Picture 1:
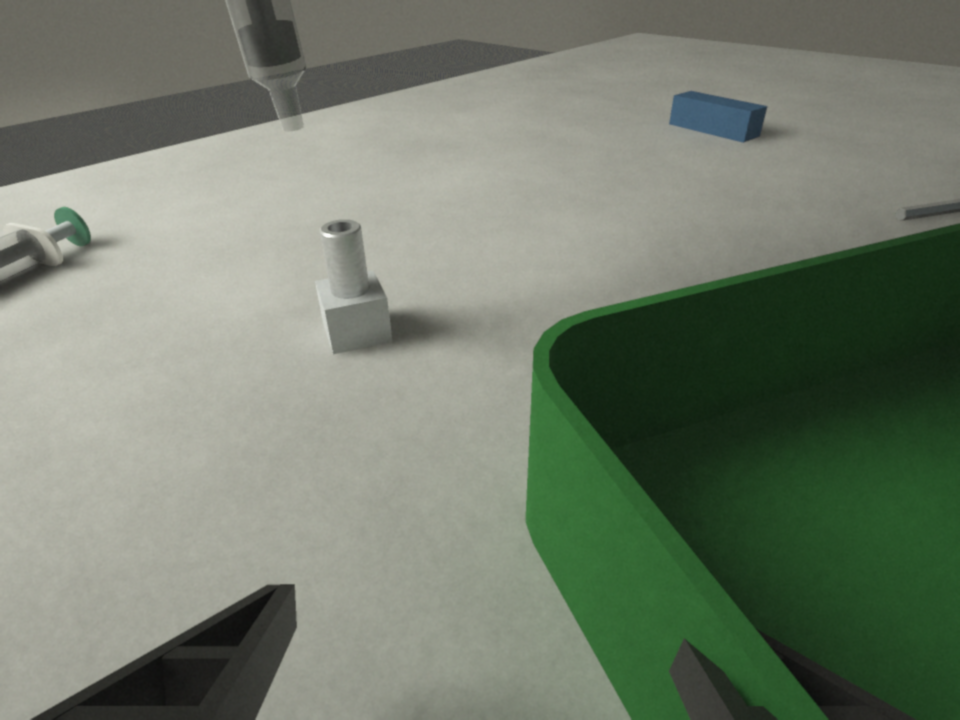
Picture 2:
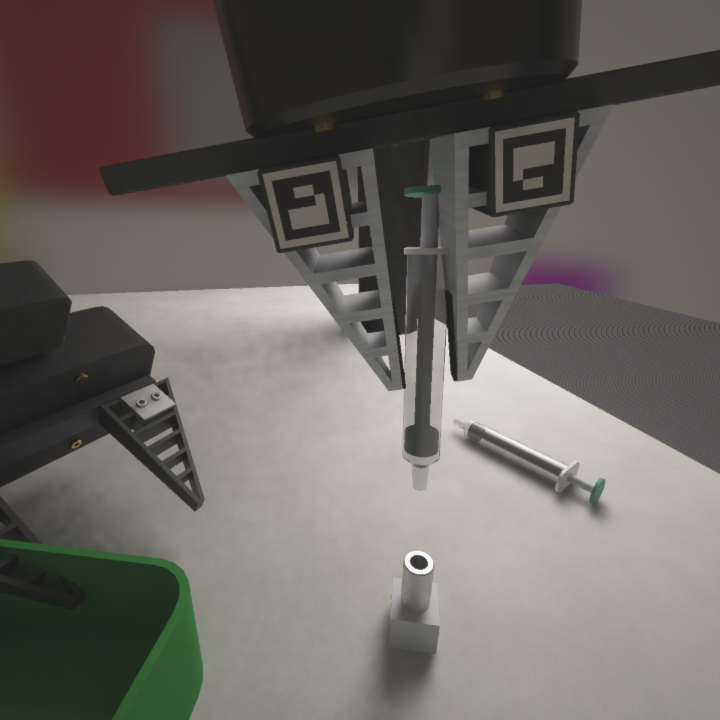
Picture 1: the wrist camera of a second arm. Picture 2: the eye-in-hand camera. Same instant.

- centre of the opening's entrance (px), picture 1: (340, 227)
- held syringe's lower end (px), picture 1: (293, 127)
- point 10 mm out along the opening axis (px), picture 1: (333, 187)
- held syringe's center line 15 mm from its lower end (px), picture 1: (272, 52)
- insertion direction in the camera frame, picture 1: [0.02, 0.81, 0.59]
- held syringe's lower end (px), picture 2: (419, 486)
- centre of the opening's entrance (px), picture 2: (418, 562)
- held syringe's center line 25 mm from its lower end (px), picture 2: (422, 415)
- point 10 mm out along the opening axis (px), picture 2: (421, 538)
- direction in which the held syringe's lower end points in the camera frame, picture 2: [0.01, 0.96, 0.27]
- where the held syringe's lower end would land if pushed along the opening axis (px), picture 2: (413, 545)
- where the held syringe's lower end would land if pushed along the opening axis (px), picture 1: (313, 234)

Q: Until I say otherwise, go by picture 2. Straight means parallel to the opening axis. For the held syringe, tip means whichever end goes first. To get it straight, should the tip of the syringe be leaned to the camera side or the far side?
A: Lean it 5° to the far side.

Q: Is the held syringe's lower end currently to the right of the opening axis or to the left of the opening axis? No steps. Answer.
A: left

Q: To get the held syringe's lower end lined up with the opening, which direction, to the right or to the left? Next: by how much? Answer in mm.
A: 2.2 mm right

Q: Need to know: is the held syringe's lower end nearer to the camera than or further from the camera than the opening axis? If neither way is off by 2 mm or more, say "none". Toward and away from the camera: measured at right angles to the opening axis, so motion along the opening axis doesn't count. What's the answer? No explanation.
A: further

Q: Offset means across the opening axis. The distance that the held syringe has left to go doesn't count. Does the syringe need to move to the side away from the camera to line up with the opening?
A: No

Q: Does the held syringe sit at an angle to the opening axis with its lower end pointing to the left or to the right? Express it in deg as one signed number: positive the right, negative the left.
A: 3

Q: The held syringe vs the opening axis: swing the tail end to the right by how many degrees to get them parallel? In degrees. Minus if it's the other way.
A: 3
